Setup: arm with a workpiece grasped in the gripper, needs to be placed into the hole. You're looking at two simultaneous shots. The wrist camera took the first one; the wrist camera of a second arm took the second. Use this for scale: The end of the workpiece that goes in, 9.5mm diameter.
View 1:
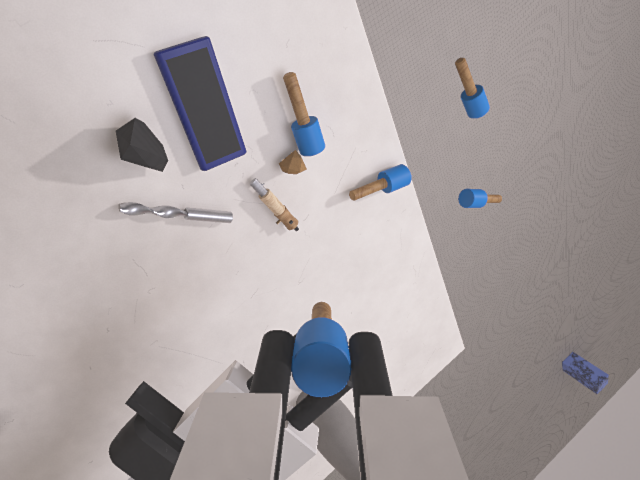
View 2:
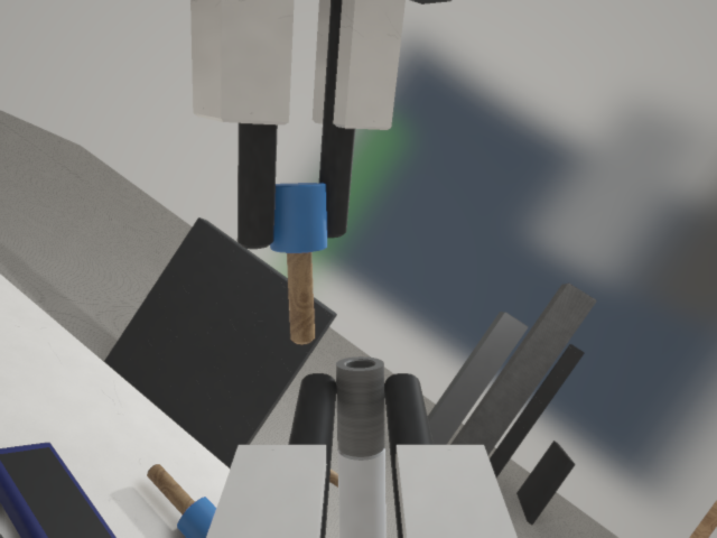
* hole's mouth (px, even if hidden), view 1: x=323, y=370
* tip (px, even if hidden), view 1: x=321, y=309
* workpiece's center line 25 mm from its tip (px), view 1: x=321, y=330
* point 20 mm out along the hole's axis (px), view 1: x=327, y=387
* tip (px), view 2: x=303, y=341
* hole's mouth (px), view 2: x=360, y=363
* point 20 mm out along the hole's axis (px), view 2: x=359, y=305
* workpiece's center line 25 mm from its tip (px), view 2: x=300, y=279
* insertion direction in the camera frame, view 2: [0.01, 1.00, 0.10]
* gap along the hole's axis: 2.4 mm
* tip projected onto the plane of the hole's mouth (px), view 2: x=303, y=347
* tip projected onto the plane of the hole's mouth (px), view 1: x=321, y=308

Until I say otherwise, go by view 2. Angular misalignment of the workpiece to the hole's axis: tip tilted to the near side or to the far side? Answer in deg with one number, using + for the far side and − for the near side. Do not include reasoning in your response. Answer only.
7

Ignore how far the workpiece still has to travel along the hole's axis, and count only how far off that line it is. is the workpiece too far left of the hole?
yes

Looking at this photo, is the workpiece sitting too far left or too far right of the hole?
It's sitting too far left.

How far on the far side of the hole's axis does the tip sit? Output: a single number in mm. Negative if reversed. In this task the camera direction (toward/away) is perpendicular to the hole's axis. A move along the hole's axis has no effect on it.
24.1

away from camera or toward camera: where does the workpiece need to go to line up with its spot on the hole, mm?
toward camera, 24.1 mm
